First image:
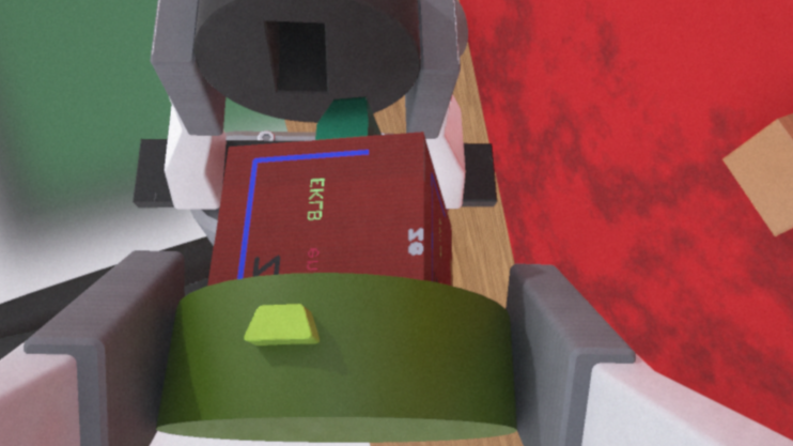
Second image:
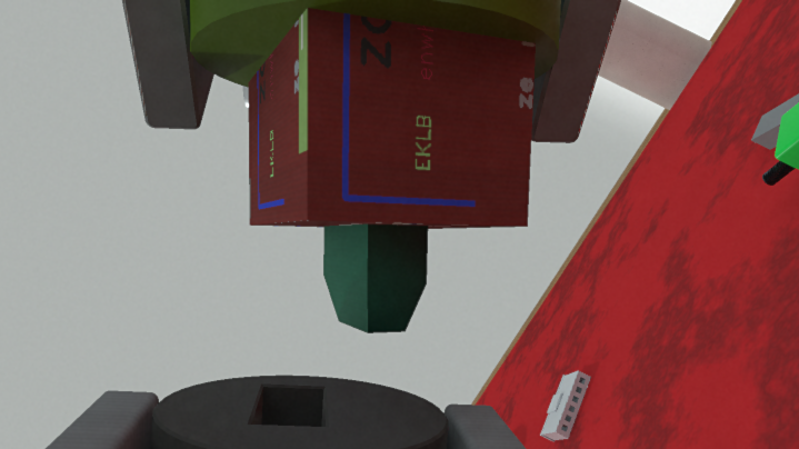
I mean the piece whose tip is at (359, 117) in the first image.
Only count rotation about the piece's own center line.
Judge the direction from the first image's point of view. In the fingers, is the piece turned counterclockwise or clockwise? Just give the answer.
Counterclockwise
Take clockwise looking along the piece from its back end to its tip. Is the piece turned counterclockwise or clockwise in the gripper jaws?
Counterclockwise
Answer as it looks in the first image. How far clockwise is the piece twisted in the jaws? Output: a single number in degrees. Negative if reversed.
-16
